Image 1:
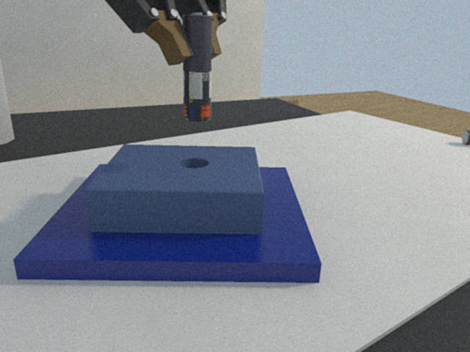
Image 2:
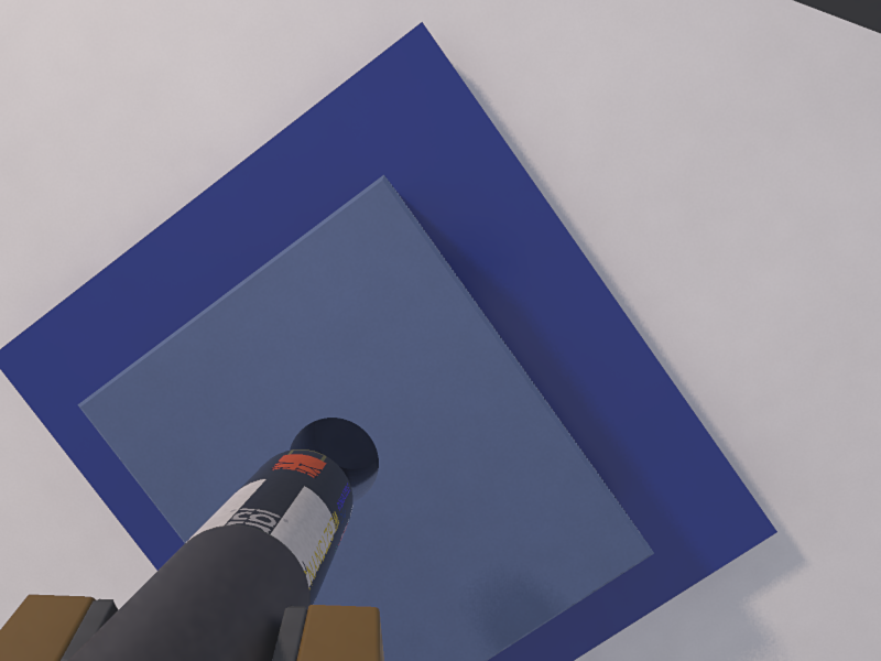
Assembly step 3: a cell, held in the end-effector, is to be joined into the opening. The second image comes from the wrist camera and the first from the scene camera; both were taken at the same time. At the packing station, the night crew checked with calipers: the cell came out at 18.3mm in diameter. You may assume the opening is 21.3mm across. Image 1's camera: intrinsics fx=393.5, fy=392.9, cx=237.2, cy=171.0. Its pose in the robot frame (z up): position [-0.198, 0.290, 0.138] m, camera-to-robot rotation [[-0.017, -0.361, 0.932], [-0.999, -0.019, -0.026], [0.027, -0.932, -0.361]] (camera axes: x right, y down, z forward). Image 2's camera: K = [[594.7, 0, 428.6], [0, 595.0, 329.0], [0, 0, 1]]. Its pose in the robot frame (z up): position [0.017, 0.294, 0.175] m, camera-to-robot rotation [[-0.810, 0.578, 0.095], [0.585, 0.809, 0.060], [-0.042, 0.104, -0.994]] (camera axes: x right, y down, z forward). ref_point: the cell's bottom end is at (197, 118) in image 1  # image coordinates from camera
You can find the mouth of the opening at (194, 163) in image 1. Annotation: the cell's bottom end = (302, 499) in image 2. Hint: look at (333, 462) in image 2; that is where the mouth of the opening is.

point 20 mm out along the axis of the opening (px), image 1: (193, 135)
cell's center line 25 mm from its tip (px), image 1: (197, 81)
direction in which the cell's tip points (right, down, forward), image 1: [-0.04, 0.93, 0.37]
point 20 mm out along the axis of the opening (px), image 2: (313, 494)
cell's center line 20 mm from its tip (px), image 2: (266, 551)
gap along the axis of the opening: 32.9 mm
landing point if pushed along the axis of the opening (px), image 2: (338, 444)
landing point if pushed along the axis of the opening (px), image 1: (197, 164)
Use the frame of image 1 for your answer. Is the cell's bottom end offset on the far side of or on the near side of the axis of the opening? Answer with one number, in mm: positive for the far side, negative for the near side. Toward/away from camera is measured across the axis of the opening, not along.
-3.8
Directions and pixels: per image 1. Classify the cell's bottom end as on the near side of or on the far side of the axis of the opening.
near side
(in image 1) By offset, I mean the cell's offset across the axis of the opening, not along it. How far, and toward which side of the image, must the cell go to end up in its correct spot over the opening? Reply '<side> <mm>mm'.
left 2.5mm
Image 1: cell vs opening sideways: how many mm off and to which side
2.5 mm, right
